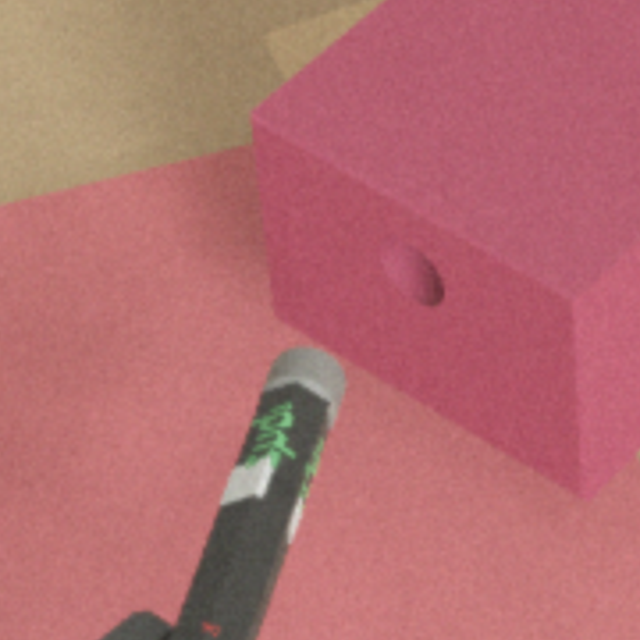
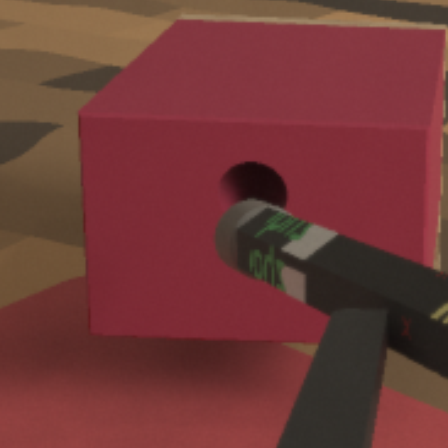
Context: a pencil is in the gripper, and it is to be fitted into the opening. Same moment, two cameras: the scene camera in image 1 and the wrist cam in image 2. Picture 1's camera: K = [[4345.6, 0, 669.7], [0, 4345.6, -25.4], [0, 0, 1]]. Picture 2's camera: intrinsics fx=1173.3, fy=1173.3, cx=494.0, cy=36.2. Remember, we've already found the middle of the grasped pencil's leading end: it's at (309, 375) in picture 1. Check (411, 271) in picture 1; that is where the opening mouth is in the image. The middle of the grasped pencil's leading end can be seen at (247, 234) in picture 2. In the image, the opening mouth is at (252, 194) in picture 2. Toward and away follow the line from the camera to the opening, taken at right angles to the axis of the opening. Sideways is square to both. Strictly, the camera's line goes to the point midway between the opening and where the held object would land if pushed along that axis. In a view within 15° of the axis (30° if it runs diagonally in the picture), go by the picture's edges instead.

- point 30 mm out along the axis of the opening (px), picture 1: (259, 407)
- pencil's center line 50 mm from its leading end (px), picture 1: (224, 611)
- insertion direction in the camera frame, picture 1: [0.62, -0.54, 0.57]
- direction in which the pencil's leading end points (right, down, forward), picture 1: [0.13, -0.48, 0.87]
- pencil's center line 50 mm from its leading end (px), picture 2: (403, 305)
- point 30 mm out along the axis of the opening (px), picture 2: (209, 278)
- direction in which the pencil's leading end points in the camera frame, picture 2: [-0.51, 0.00, 0.86]
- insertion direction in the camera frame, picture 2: [0.00, -0.25, 0.97]
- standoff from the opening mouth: 24.6 mm
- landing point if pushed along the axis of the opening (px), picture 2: (278, 170)
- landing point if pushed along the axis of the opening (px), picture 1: (433, 263)

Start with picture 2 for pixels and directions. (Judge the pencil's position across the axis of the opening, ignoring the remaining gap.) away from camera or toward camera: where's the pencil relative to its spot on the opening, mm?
toward camera, 5.6 mm

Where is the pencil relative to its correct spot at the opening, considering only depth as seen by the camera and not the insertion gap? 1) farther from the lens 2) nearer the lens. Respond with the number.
2

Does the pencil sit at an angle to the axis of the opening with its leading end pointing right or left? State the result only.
left

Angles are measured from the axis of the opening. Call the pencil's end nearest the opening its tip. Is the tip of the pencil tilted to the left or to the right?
The tip is tilted to the left.

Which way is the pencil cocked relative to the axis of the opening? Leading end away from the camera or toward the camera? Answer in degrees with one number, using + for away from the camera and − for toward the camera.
27

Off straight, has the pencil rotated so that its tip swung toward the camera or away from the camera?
Away from the camera
